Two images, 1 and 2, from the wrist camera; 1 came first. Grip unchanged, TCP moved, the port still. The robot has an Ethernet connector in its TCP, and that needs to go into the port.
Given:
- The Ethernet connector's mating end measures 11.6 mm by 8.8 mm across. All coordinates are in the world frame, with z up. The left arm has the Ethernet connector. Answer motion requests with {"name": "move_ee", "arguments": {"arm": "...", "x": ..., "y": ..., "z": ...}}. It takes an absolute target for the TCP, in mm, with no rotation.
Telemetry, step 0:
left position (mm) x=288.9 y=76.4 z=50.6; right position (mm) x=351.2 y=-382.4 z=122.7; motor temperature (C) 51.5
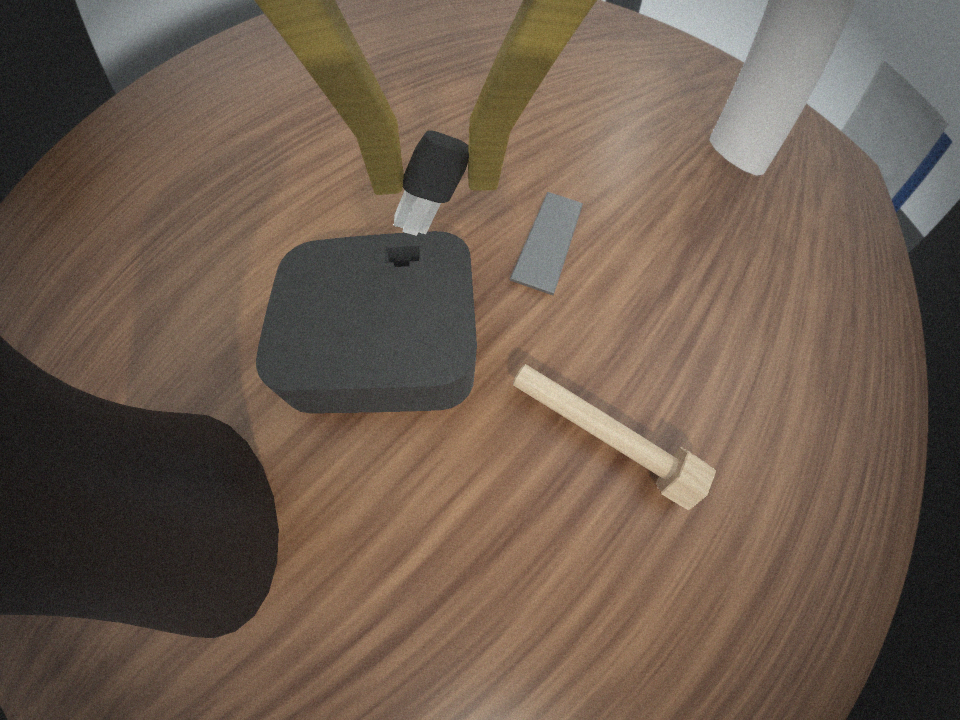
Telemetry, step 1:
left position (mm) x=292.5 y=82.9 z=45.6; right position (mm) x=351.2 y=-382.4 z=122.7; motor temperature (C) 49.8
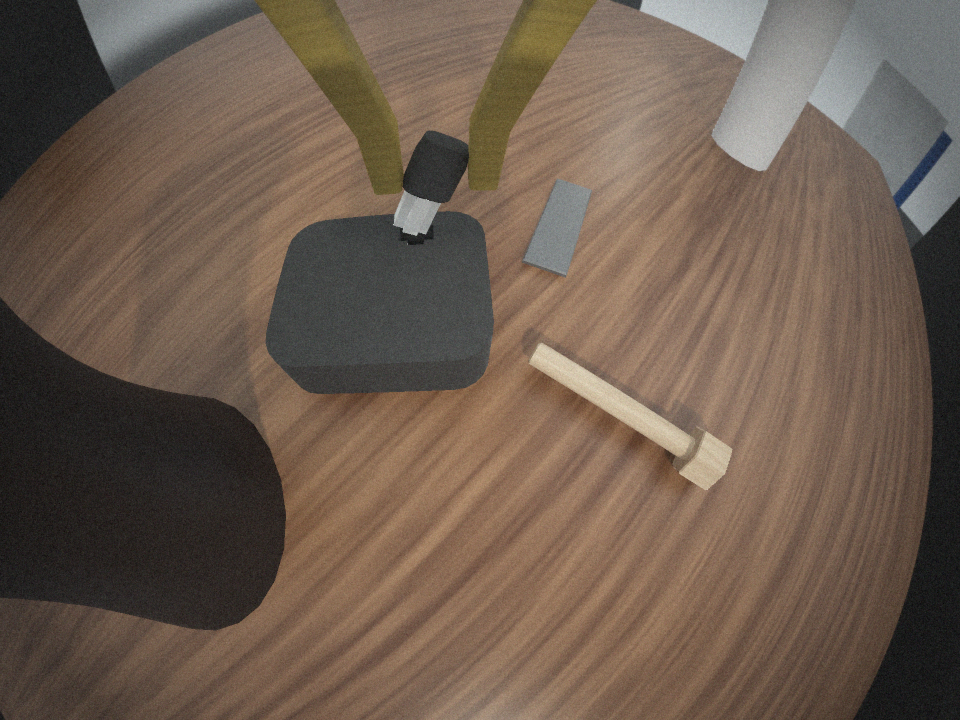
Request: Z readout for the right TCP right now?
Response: 122.7

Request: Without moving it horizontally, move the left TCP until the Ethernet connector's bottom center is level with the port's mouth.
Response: {"name": "move_ee", "arguments": {"arm": "left", "x": 292.5, "y": 82.9, "z": 41.8}}

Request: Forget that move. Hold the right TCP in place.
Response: {"name": "move_ee", "arguments": {"arm": "right", "x": 351.2, "y": -382.4, "z": 122.7}}
